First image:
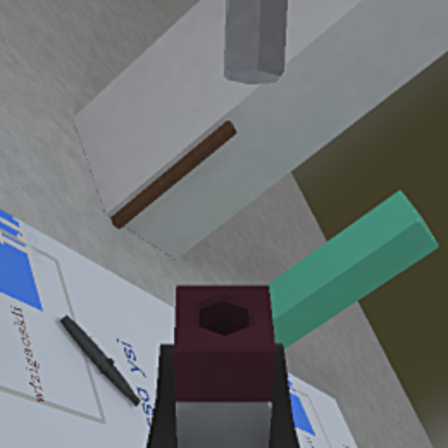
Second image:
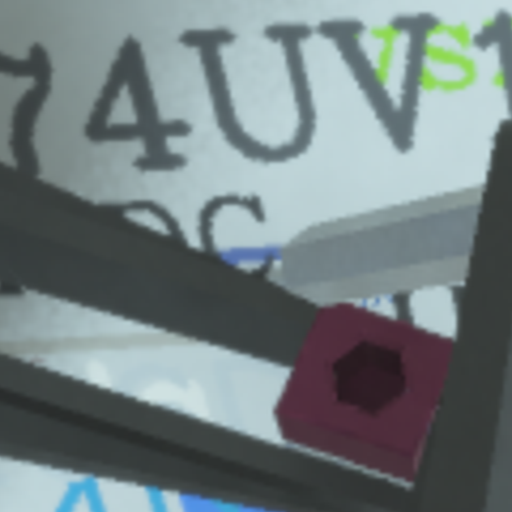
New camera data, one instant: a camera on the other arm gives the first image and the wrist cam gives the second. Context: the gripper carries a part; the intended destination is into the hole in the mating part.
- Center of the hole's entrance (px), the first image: (223, 314)
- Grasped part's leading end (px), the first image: (253, 77)
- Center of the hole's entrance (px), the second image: (368, 374)
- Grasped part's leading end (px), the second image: (312, 266)
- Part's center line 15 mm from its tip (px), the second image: (431, 241)
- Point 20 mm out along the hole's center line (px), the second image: (352, 274)
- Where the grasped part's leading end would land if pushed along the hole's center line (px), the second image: (339, 390)
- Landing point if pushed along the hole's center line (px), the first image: (243, 323)
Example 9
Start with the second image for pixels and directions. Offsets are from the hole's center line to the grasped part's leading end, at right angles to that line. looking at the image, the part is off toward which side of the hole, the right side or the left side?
the left side
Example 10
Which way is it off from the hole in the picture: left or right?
Left
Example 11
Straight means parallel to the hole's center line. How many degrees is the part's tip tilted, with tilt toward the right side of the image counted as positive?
-28°
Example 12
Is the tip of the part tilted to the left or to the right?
The tip is tilted to the left.
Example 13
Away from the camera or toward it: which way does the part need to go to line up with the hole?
away
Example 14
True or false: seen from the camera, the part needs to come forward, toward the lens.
False
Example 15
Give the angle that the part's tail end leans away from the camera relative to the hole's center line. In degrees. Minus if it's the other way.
-22
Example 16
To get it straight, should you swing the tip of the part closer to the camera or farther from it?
closer
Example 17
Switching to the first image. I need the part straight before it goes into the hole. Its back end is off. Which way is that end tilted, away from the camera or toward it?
Away from the camera.
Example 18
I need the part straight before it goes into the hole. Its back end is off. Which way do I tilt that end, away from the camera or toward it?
Toward the camera.
